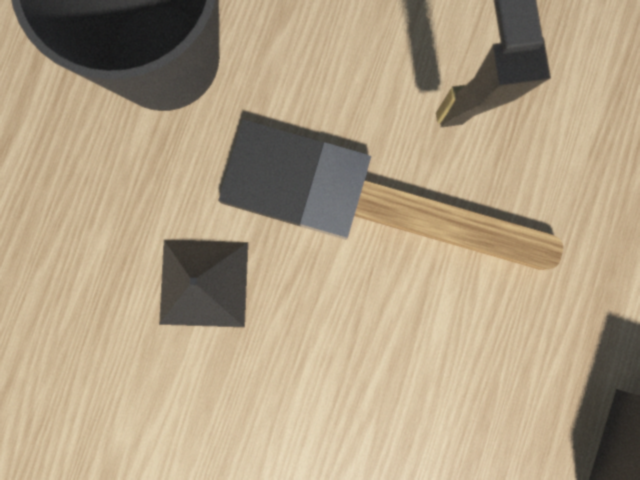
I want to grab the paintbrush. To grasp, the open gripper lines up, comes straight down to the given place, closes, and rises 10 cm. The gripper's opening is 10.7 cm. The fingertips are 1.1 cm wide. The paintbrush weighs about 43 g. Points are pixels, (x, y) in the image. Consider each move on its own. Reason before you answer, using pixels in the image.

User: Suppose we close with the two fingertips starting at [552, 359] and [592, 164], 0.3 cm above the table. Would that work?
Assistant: Way in: clear.
Between the pads: nothing. They close 0.4 cm to the side of it.
Answer: No

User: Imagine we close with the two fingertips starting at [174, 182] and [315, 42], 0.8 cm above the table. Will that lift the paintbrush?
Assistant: Way in: clear.
The fingers overlap it by 0.4 cm from their tips.
They only catch its edge, so the first finger pushes it aside.
Answer: No
